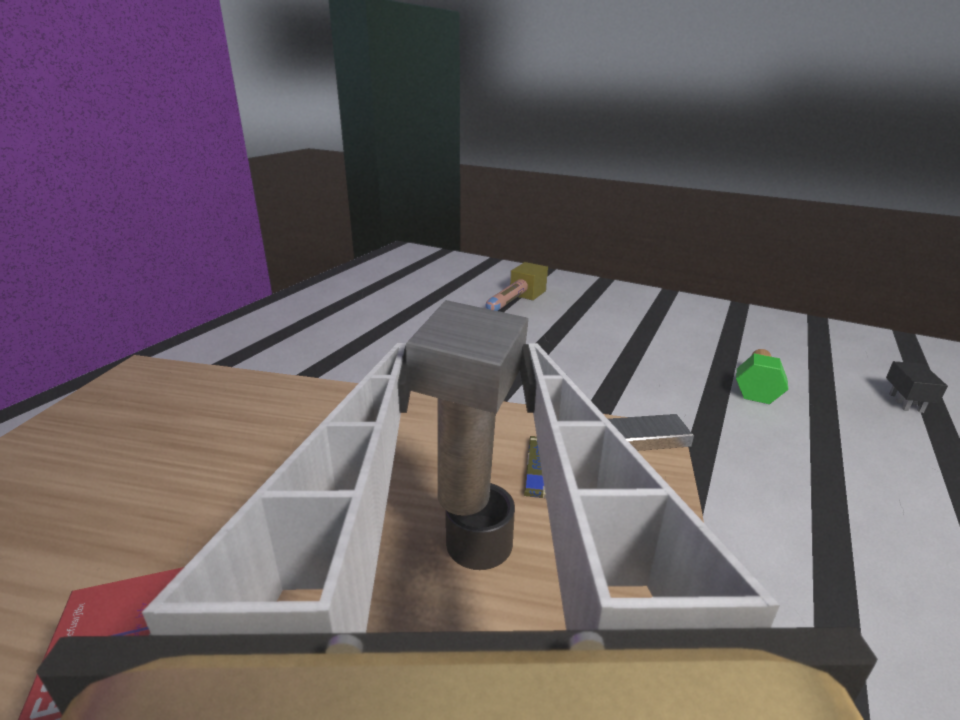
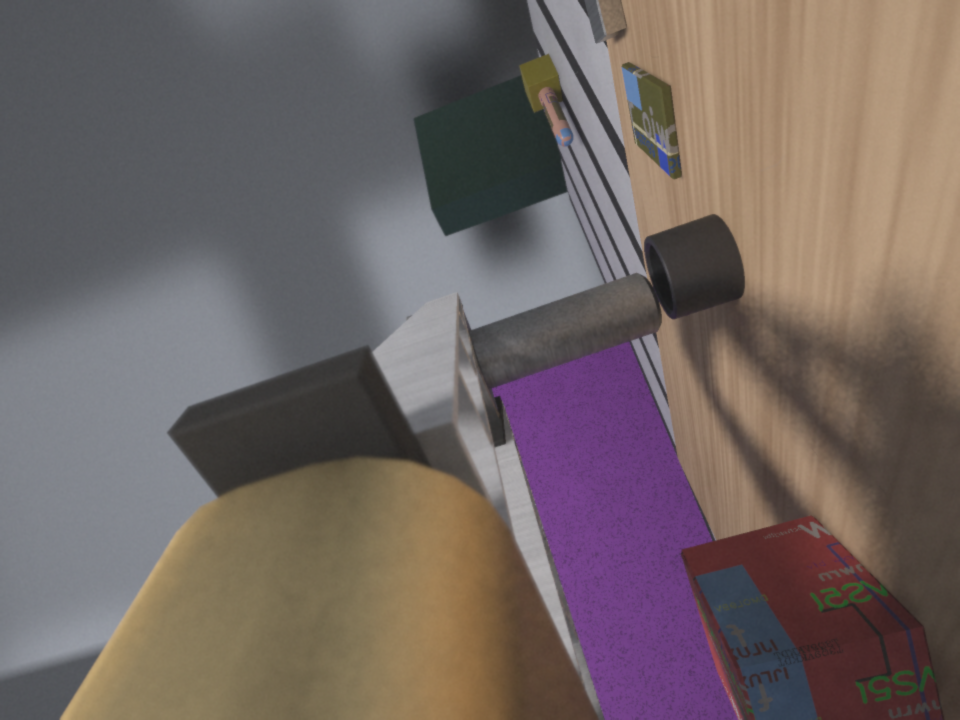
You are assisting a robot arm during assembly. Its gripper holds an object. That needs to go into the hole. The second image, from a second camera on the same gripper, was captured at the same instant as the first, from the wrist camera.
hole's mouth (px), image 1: (480, 504)
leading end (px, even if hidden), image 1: (463, 497)
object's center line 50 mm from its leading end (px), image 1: (467, 396)
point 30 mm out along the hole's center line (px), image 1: (481, 443)
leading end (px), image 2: (650, 300)
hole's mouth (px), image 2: (658, 278)
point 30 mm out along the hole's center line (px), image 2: (567, 309)
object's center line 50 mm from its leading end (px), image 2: (503, 351)
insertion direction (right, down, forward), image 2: [0.94, -0.31, -0.14]
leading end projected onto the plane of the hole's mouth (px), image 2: (662, 296)
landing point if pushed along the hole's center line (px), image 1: (463, 504)
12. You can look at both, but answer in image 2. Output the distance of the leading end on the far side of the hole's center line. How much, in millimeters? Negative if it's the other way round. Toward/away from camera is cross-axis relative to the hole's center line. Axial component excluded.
3.0
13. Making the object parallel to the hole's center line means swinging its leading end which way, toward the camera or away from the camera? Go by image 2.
toward
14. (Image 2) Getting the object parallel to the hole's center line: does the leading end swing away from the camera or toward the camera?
toward
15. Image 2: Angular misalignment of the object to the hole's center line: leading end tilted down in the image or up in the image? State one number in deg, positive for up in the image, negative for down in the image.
1
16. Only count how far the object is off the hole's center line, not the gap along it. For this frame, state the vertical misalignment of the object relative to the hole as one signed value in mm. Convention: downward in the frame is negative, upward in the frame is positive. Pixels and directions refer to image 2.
-5.9 mm
